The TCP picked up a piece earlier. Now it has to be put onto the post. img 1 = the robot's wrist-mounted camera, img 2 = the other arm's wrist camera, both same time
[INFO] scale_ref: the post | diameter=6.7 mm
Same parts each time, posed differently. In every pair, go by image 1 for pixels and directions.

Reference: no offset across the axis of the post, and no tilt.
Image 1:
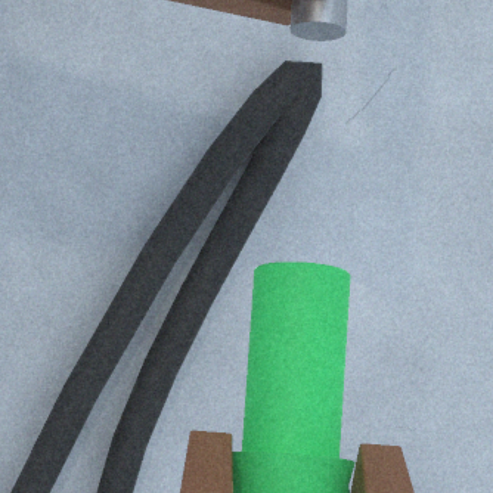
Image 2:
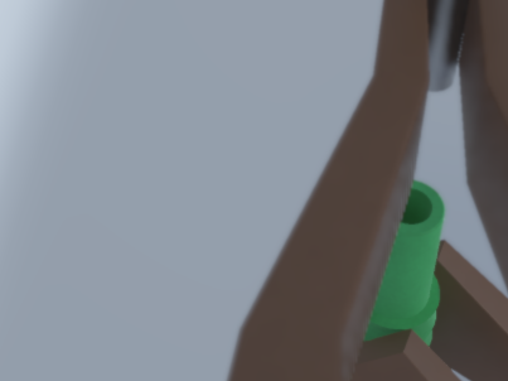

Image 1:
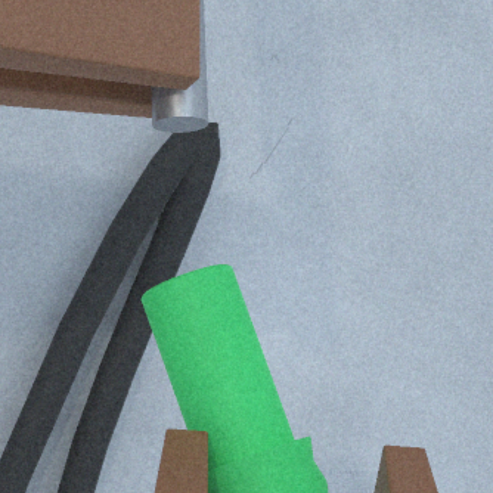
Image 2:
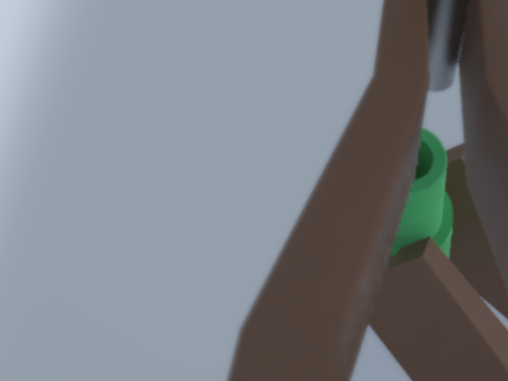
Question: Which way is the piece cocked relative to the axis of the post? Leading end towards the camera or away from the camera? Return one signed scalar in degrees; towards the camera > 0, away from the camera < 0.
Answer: 1
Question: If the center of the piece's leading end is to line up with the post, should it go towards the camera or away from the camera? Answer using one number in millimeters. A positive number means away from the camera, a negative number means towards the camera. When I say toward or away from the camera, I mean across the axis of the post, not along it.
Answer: -1.2
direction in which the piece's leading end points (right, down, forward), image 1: [-0.33, -0.94, 0.10]

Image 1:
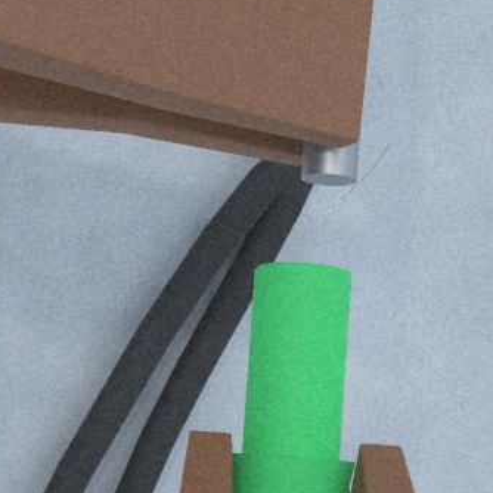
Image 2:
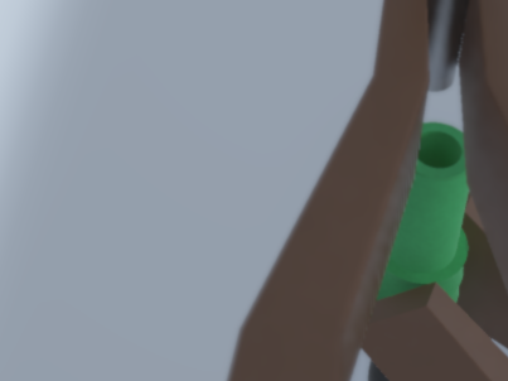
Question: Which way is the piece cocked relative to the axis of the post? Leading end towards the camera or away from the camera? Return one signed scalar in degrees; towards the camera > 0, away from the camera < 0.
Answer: 0
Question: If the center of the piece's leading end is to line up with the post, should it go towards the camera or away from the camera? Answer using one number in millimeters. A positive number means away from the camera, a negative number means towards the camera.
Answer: 3.5
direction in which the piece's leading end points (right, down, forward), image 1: [0.08, -0.99, 0.07]

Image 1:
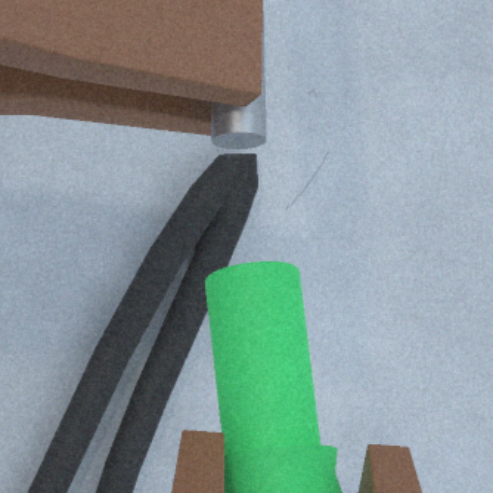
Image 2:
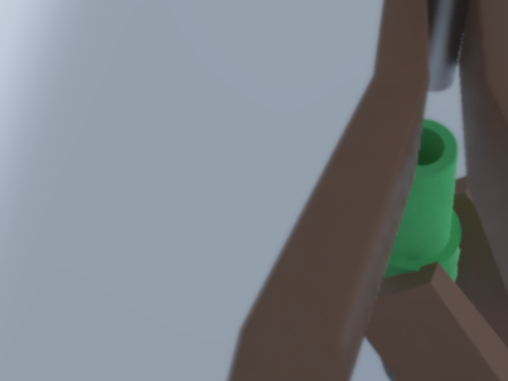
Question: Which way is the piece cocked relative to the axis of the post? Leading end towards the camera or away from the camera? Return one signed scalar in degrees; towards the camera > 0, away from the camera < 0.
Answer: -2
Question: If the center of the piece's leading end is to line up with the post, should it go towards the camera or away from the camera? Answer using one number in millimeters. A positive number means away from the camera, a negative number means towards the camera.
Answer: -0.1
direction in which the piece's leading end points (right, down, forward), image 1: [-0.10, -0.98, 0.19]

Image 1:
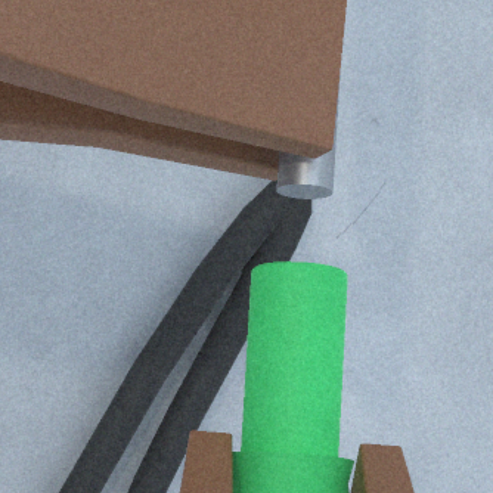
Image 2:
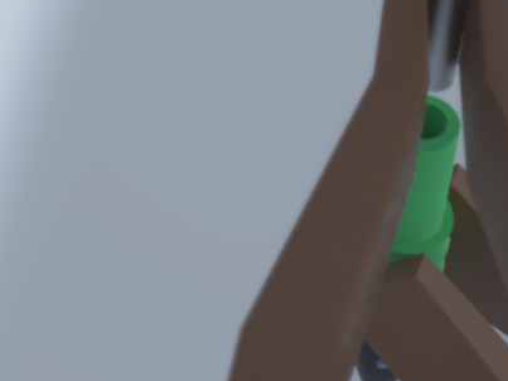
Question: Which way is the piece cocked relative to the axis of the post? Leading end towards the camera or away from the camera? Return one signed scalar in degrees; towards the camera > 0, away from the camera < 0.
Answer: 1
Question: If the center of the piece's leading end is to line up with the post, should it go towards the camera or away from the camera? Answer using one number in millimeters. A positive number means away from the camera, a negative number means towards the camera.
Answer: -0.1
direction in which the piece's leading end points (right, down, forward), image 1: [0.06, -0.99, 0.12]

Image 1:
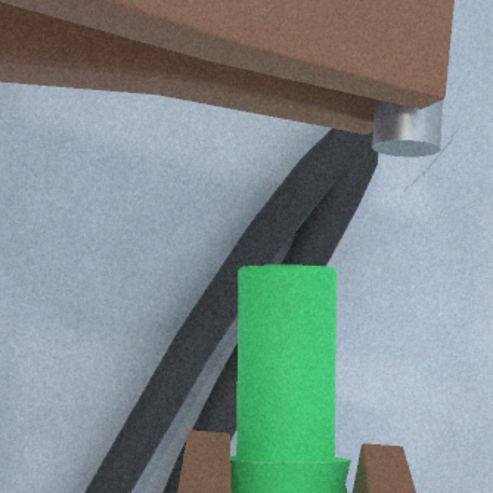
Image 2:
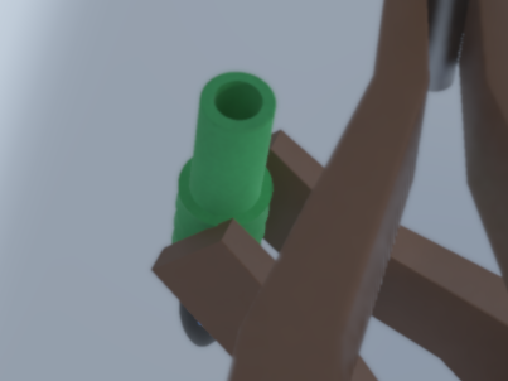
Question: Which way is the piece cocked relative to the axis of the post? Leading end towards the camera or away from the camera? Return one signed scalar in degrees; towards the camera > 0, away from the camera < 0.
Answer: 6
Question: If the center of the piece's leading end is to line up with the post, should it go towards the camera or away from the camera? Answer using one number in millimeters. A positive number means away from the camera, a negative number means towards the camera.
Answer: -24.9
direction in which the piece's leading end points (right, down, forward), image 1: [0.01, -1.00, -0.02]
